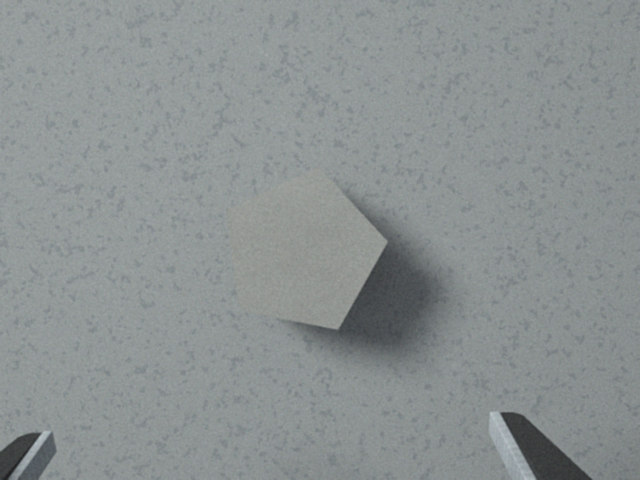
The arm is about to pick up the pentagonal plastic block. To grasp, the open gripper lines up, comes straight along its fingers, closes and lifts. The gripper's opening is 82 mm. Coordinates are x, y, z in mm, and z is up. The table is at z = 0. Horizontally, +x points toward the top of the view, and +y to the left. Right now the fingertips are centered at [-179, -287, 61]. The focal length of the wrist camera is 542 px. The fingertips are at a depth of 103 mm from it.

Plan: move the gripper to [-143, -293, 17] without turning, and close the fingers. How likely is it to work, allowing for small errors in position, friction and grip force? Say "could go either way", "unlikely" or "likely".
likely

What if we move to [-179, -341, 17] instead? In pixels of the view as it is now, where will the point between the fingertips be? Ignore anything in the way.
[487, 366]

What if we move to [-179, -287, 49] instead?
[277, 408]

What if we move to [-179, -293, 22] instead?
[309, 372]

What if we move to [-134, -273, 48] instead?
[214, 196]

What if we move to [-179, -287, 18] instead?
[285, 367]

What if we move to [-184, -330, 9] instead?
[440, 379]
